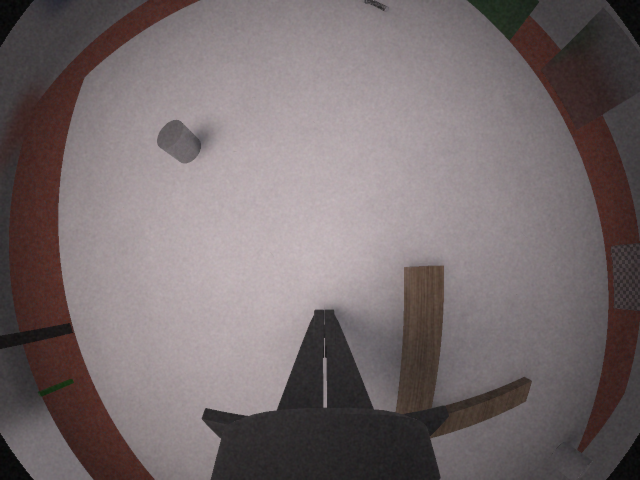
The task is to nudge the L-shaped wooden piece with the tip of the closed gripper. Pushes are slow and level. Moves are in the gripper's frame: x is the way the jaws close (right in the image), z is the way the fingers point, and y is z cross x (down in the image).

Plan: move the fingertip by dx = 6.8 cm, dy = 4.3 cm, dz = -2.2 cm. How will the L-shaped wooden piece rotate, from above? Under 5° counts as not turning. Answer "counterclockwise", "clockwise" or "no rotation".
no rotation

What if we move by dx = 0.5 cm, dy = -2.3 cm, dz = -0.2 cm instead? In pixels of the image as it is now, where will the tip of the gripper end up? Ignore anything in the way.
(332, 286)

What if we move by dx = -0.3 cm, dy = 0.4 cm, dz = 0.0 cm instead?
(320, 320)

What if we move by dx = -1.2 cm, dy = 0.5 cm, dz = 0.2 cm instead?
(304, 319)

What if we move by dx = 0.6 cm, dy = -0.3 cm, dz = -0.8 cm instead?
(335, 320)
